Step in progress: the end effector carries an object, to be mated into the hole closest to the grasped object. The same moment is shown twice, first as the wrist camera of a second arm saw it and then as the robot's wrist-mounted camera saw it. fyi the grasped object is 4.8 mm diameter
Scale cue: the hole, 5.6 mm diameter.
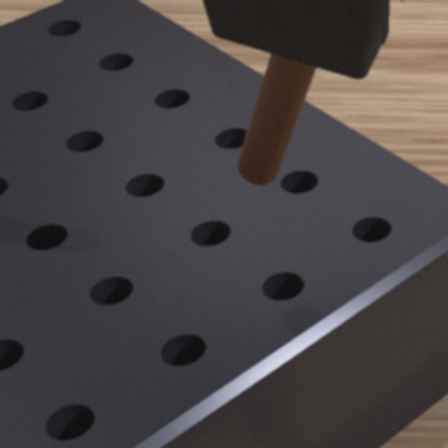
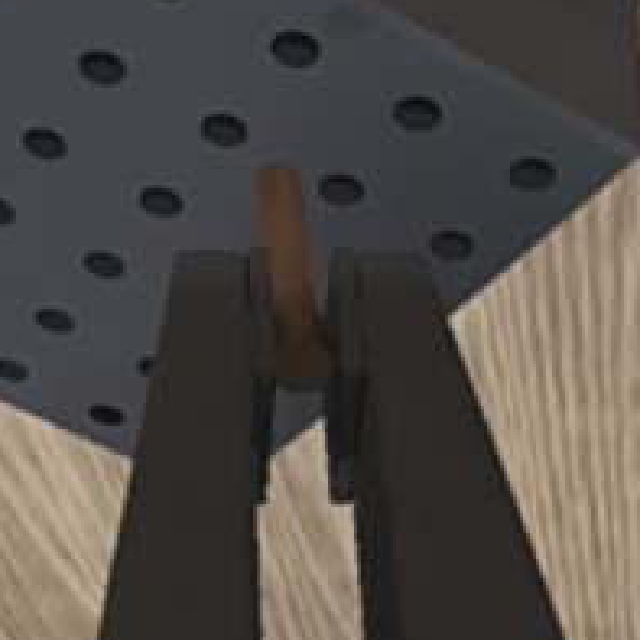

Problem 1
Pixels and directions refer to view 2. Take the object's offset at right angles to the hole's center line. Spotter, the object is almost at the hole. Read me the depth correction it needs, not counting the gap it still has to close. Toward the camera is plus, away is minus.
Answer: -1 mm
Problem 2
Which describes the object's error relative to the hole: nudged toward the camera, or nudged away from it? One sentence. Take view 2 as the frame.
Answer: It's nudged toward the camera.
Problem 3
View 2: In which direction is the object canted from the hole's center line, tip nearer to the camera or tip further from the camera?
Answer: Further
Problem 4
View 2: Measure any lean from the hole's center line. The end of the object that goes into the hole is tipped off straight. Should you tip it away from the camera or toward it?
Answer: toward
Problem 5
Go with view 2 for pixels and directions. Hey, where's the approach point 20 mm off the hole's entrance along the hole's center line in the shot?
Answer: (268, 184)
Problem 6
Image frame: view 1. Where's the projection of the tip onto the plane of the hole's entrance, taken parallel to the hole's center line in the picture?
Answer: (285, 291)
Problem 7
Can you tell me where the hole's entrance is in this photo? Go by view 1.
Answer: (283, 286)
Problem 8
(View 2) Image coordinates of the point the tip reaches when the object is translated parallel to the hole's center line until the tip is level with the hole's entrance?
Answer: (303, 45)
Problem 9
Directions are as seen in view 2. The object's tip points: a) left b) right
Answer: a
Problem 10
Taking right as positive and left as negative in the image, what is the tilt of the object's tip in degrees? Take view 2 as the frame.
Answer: -7°
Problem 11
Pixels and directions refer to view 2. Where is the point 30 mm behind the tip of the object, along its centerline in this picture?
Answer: (295, 320)
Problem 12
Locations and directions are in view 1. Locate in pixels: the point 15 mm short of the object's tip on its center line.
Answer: (283, 91)
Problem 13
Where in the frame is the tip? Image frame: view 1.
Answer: (257, 168)
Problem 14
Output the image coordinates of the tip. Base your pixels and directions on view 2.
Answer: (277, 183)
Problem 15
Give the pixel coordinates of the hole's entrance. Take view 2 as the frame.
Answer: (295, 49)
